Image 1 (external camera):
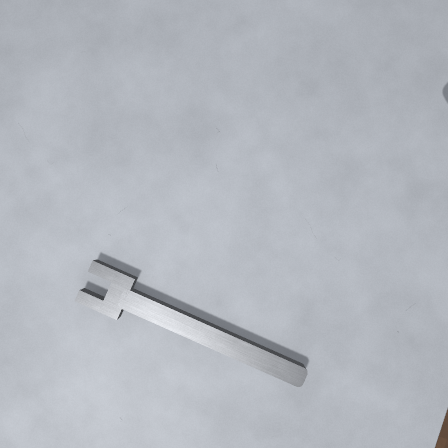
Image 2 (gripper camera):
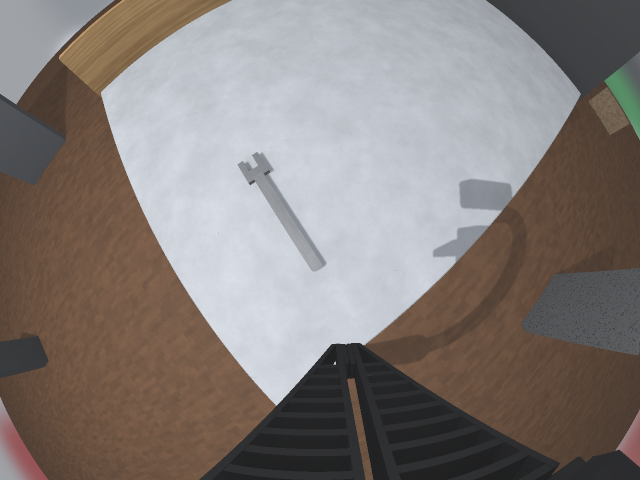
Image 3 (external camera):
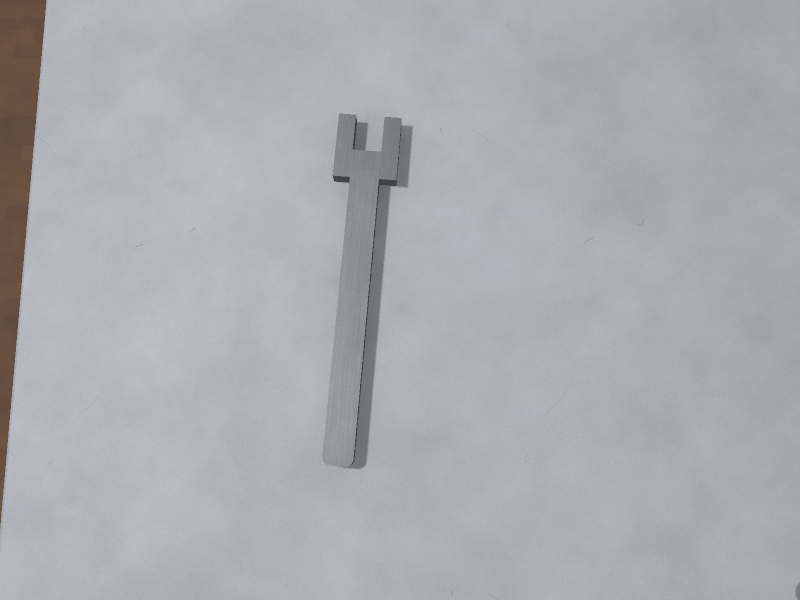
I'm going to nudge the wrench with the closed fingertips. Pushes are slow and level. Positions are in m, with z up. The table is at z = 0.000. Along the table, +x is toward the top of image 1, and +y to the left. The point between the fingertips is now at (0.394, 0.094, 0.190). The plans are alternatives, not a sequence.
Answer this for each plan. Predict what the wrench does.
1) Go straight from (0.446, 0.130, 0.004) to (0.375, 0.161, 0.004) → It slides, and turns clockwise by about 30° (seen from above).
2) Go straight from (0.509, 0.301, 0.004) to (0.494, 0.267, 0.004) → It slides along with almost no turn.
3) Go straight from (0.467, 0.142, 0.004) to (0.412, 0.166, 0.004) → It slides, and turns clockwise by about 20° (seen from above).
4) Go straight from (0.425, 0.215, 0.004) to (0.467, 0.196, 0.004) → It slides, and turns counterclockwise by about 20° (seen from above).
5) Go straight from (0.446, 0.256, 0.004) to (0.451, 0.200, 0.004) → It slides along with almost no turn.
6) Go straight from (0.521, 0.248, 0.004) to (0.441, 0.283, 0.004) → It slides, and turns counterclockwise by about 35° (seen from above).
